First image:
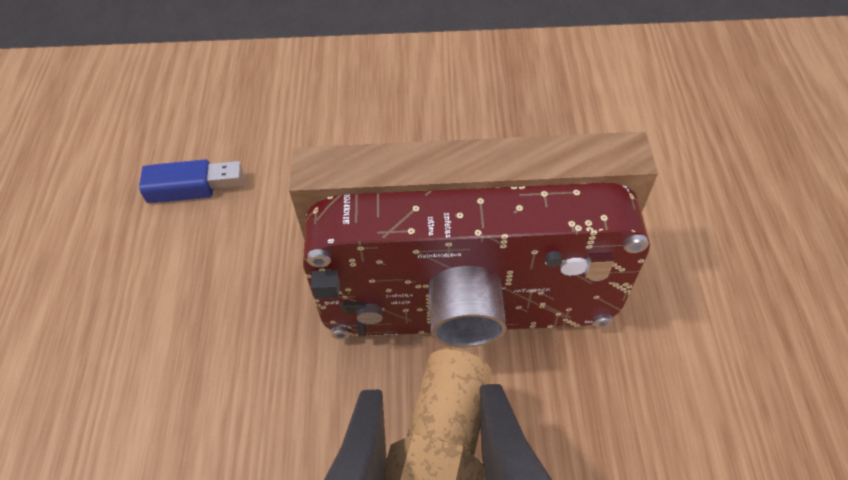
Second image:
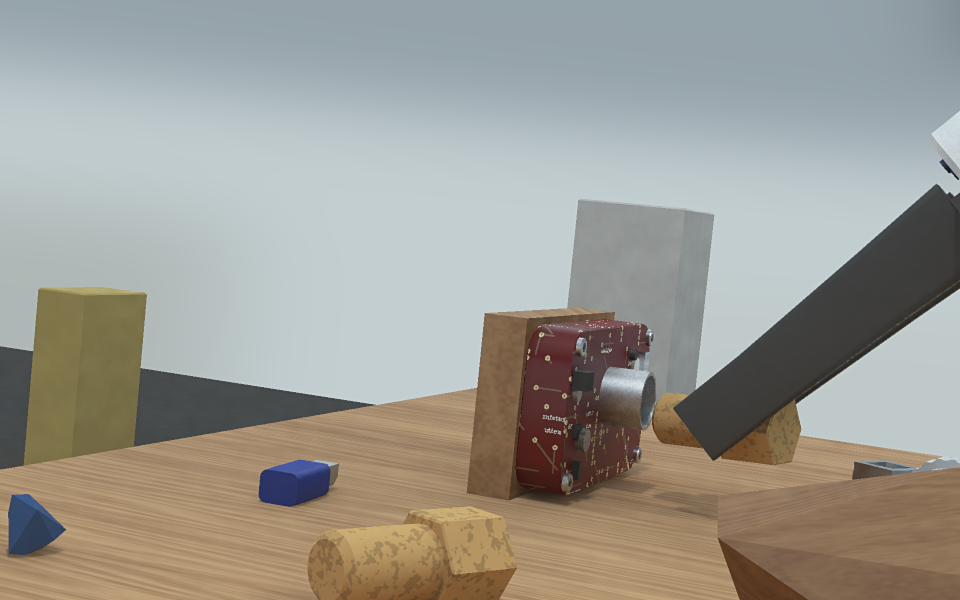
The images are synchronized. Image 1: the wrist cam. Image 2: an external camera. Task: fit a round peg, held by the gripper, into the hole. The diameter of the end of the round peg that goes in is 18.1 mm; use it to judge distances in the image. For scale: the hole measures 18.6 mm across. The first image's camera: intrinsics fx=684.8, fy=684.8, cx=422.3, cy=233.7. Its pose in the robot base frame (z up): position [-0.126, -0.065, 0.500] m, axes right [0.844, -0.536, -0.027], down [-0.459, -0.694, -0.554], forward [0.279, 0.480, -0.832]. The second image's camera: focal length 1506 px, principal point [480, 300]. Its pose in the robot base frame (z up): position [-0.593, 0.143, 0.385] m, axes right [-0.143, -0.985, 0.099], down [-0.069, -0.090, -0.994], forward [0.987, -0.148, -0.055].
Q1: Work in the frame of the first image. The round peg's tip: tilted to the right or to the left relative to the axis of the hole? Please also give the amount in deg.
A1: 16.2° right

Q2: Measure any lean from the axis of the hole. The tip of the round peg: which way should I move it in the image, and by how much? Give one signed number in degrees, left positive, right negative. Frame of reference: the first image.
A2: 16.2°

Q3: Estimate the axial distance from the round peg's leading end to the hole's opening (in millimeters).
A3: 6

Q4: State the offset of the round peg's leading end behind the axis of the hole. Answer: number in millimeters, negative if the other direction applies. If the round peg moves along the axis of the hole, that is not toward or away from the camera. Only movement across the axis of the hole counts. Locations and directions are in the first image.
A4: 5

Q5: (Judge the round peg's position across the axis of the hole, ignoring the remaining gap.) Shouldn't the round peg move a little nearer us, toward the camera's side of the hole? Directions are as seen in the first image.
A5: Yes

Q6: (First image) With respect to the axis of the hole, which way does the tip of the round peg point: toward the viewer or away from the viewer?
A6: away

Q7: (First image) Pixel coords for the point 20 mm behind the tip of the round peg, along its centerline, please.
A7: [445, 427]

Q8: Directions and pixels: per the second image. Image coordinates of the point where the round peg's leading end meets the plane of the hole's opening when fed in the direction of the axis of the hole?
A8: [645, 415]

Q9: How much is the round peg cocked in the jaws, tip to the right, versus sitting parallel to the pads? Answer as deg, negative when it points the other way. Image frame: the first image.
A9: 16.4

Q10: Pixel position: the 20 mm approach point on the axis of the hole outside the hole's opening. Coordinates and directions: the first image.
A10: [474, 400]

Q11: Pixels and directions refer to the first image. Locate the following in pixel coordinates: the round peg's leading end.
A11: [461, 360]

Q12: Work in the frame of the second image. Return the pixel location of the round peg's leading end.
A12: [662, 417]

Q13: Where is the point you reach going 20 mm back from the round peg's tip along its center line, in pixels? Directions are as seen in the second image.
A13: [712, 423]

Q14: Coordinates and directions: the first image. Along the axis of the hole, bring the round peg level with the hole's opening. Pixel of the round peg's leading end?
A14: [459, 339]

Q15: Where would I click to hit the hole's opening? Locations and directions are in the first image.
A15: [468, 331]

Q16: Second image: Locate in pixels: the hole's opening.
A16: [648, 401]

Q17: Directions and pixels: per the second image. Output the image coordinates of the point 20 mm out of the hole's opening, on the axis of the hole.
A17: [703, 409]

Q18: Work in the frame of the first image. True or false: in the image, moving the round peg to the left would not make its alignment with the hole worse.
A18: False

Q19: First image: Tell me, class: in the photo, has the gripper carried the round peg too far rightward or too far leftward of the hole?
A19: It has carried it too far leftward.
